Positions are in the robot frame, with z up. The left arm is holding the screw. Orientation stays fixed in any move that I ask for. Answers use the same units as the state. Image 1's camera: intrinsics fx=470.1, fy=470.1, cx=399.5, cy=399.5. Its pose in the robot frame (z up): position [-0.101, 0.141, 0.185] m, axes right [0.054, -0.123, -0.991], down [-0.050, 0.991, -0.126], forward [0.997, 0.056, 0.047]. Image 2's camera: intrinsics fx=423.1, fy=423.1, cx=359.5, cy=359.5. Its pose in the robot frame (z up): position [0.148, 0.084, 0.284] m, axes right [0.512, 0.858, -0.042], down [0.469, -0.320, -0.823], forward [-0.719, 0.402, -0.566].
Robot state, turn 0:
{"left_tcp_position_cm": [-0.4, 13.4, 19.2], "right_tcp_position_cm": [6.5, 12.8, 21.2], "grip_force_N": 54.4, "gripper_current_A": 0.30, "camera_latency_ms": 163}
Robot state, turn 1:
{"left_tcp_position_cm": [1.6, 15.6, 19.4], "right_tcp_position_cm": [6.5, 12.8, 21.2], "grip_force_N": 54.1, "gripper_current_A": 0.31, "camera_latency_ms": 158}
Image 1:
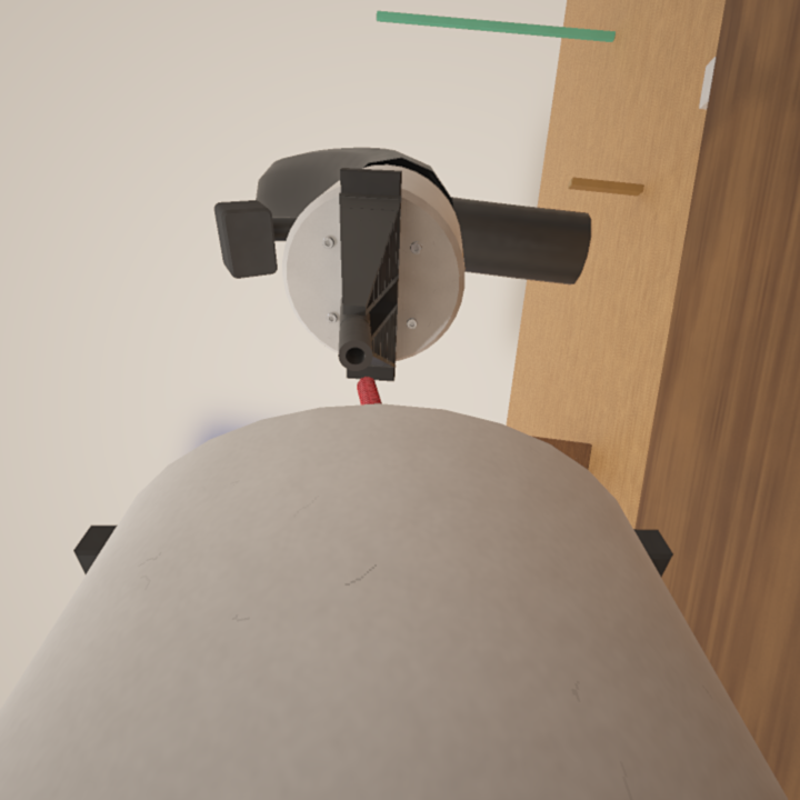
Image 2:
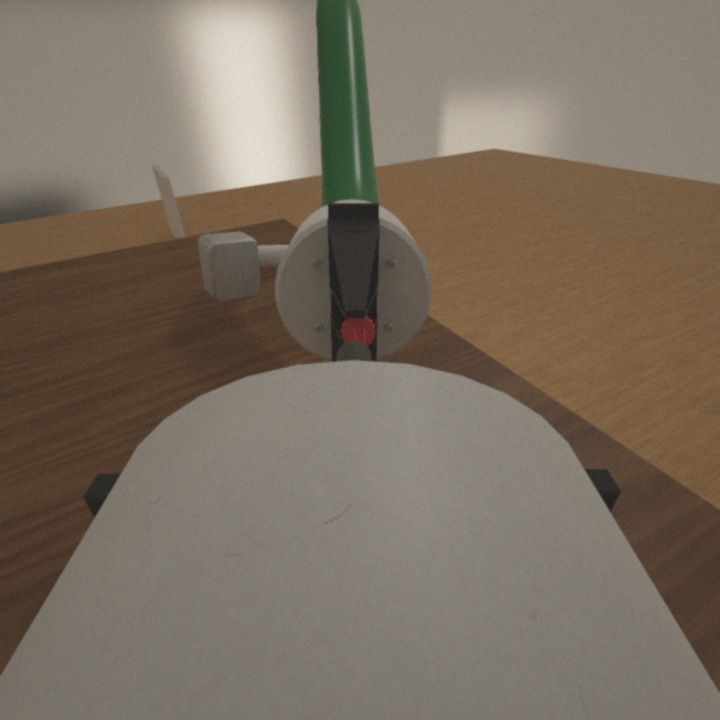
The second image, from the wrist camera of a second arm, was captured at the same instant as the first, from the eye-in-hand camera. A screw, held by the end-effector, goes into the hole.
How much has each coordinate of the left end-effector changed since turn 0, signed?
[2.0, 2.2, 0.2]

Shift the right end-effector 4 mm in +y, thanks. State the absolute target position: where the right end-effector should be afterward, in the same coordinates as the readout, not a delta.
[6.5, 13.2, 21.2]
